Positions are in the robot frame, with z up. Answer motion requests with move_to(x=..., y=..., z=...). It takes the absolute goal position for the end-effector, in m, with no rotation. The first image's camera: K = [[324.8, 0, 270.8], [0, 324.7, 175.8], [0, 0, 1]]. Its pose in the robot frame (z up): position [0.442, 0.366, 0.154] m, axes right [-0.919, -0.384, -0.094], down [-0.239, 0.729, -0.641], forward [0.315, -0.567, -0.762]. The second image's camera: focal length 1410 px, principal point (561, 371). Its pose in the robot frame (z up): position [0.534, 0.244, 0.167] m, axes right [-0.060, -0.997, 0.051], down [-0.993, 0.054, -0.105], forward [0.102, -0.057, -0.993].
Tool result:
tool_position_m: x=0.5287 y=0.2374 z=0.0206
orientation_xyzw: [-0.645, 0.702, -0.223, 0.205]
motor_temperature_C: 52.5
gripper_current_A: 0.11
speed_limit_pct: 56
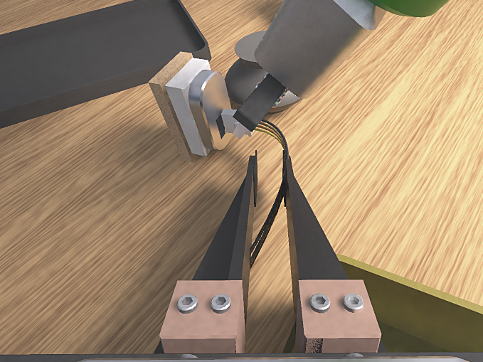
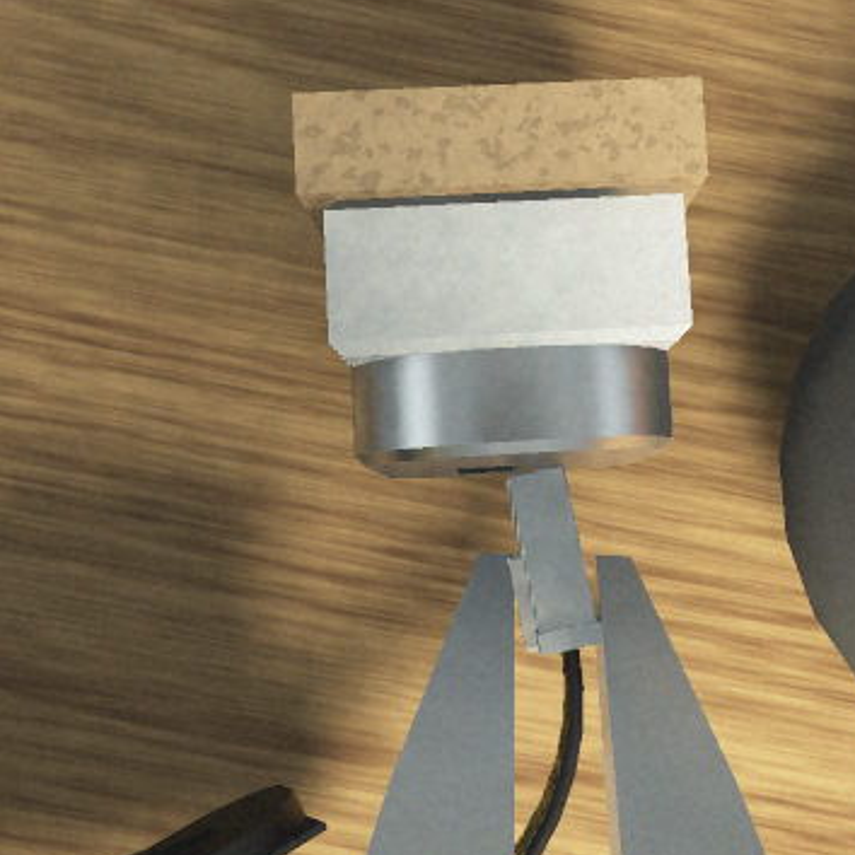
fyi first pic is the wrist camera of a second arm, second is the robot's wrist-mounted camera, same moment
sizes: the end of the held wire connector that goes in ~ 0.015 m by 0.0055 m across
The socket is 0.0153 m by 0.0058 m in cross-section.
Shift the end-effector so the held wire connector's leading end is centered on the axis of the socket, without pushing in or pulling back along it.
move_to(x=0.5287, y=0.2420, z=0.0192)

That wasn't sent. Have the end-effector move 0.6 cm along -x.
move_to(x=0.5227, y=0.2374, z=0.0206)

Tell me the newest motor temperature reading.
52.5 C
